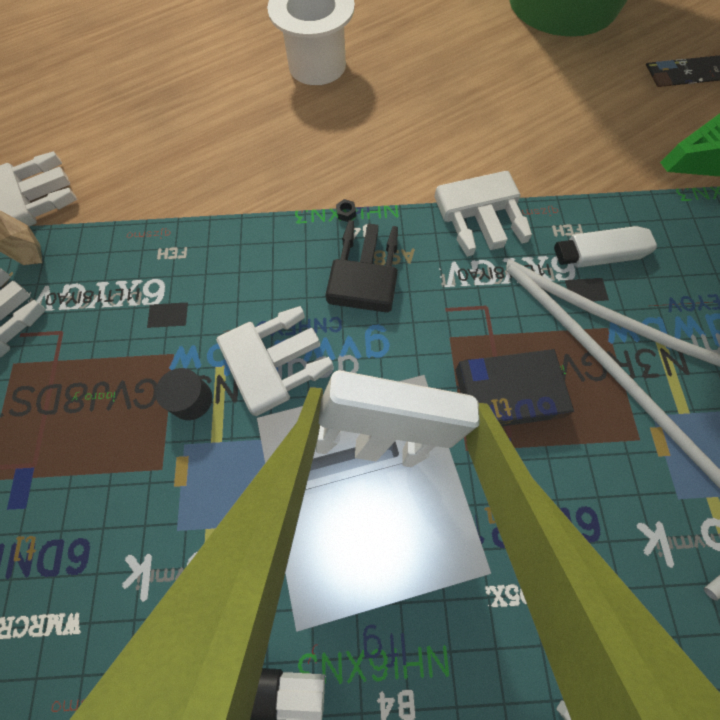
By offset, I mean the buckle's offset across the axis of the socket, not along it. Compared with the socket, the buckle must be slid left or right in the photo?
Left

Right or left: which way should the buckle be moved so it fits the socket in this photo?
left

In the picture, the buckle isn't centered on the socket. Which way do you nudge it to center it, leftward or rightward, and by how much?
Leftward, 7.0 mm

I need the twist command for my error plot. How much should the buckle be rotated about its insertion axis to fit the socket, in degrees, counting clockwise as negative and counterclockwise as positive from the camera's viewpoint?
20°

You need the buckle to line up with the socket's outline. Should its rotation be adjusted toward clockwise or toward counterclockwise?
It should be adjusted toward counterclockwise.

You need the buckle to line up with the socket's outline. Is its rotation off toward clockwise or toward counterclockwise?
It's off toward clockwise.

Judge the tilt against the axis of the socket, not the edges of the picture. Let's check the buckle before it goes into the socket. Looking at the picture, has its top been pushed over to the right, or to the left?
Right

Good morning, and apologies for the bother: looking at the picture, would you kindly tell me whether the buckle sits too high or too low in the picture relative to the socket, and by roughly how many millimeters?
Too high, by 2.0 mm

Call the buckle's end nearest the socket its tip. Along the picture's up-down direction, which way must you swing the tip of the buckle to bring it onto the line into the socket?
Upward

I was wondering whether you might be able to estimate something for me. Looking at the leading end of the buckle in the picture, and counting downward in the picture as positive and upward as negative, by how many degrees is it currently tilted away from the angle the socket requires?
+9°

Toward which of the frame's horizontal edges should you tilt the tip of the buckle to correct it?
Toward the top edge
